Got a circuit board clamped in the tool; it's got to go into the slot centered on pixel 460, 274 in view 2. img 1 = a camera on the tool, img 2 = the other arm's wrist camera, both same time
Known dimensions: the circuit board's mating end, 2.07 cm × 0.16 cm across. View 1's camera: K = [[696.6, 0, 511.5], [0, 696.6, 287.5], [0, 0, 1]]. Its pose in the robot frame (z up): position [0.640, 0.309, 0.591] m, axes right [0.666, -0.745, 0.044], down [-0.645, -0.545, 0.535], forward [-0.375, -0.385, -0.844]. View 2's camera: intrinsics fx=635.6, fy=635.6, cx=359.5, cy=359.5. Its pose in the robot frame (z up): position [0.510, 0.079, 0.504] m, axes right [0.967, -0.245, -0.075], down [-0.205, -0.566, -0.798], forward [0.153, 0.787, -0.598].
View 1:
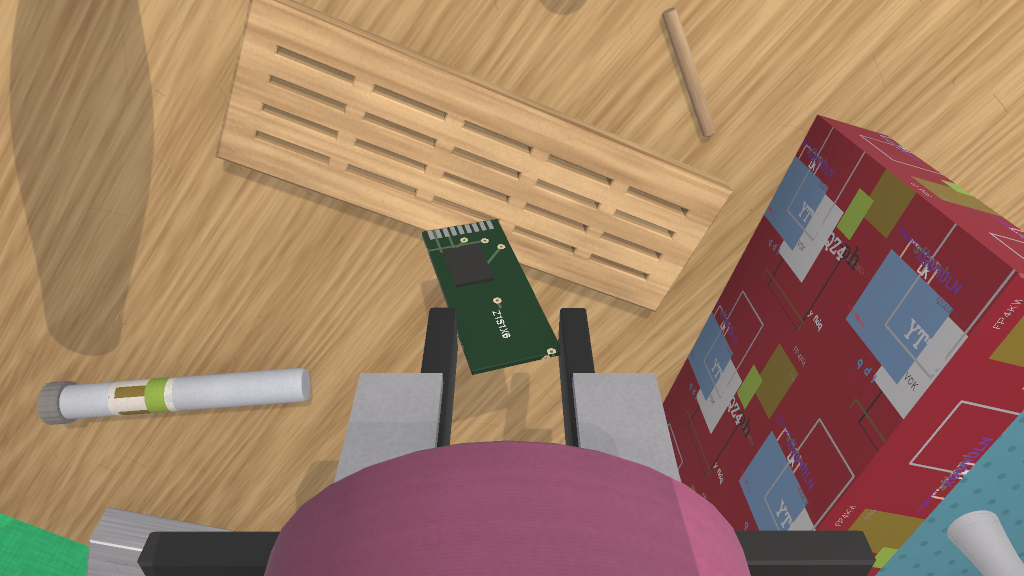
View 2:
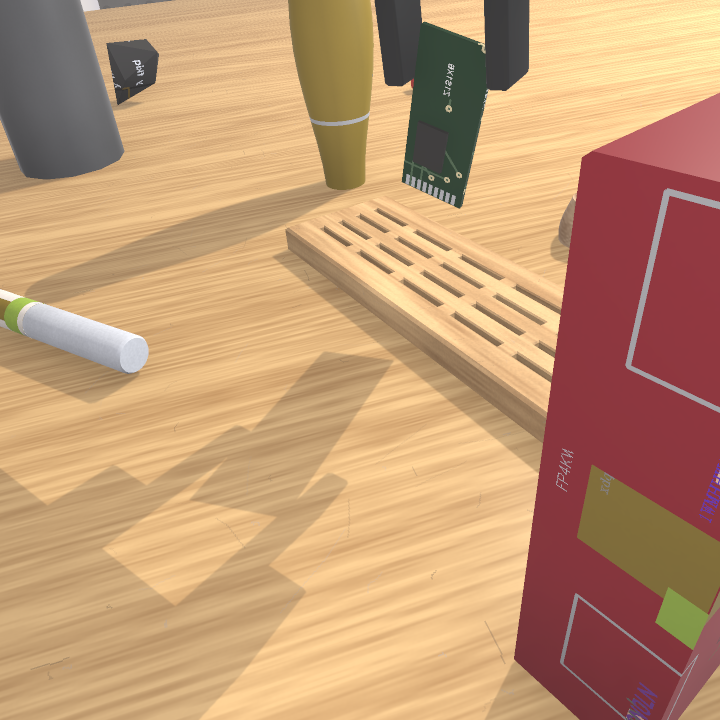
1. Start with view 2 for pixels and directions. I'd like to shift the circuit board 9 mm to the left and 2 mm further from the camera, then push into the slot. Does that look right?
Not yet. That move goes the wrong way. Swing the circuit board's rear end 9° to the left and 17° further from the camera, pivoting on its tip. Roll it 23° clockwise, as seen from its rear end. Shift the circuit board 9 mm to the right and 2 mm further from the camera. Then slide it straight in.
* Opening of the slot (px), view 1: [486, 163]
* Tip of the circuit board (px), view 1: [459, 227]
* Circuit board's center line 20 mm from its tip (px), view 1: [480, 275]
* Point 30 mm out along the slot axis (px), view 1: [488, 208]
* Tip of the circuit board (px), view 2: [431, 194]
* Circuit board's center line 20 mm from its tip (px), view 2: [441, 138]
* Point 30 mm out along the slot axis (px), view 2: [462, 188]
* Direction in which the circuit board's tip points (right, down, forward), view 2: [-0.04, 0.58, 0.82]
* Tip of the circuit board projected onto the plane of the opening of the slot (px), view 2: [432, 277]
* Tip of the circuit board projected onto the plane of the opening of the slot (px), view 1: [461, 182]
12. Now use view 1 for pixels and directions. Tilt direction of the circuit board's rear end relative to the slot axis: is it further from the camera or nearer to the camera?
Further
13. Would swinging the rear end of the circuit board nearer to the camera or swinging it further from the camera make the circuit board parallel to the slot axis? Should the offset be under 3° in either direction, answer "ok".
Nearer
